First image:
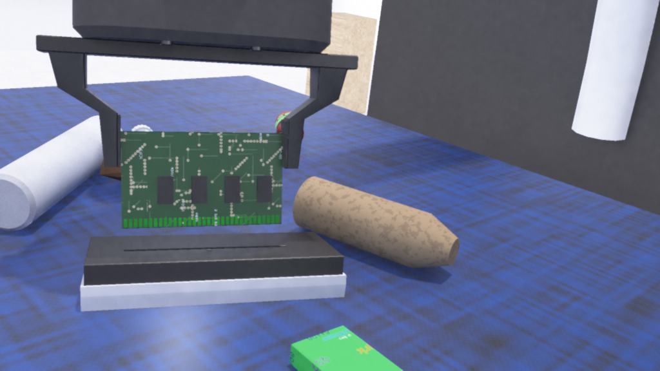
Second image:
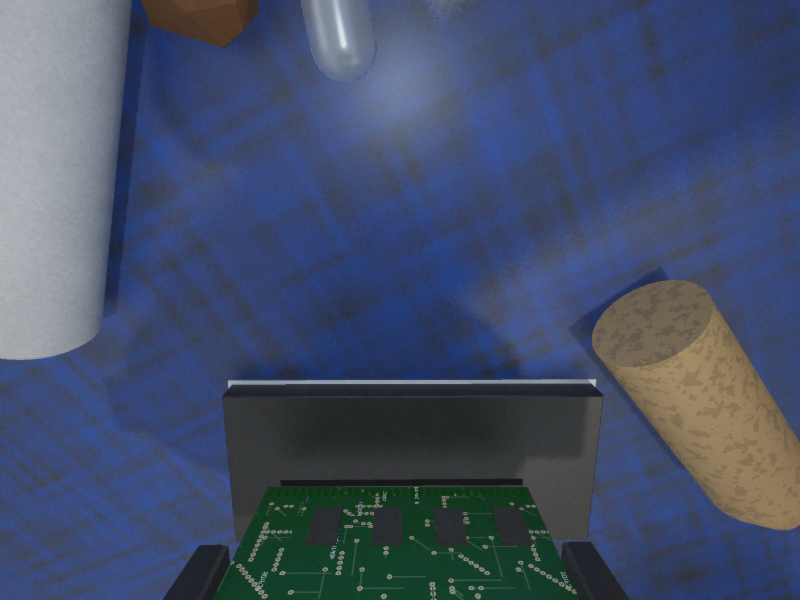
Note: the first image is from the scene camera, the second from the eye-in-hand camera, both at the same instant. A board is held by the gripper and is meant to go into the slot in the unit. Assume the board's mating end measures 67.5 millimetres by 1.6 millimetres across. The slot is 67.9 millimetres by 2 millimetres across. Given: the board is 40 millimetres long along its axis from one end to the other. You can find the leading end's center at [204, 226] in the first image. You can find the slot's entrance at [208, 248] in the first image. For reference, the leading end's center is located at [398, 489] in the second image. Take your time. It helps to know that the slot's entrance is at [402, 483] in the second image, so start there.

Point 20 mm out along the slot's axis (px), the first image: [209, 201]
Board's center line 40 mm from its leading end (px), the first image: [204, 132]
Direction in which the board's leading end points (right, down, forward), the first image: [-0.02, 0.99, 0.10]
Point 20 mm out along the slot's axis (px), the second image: [403, 535]
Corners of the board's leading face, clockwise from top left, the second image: [273, 486], [522, 486], [522, 492], [273, 492]
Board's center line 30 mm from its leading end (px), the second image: [396, 579]
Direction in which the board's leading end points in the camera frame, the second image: [0.00, -0.18, 0.98]
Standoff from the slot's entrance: 8.7 mm
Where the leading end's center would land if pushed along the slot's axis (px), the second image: [397, 469]
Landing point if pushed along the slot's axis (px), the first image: [204, 245]

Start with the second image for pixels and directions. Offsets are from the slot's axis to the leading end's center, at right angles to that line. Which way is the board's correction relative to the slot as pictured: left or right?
Right

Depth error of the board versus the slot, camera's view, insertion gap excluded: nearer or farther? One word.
nearer

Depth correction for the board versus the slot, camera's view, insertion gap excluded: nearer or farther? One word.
farther

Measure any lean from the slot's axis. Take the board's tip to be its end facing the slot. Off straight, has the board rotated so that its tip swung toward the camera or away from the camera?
Away from the camera

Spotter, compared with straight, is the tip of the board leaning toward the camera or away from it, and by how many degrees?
Away from the camera, 3°

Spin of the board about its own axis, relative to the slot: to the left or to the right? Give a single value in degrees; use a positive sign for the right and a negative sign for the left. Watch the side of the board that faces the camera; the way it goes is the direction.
0

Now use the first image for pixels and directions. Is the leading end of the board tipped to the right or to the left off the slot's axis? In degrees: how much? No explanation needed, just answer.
Right, 1 degree
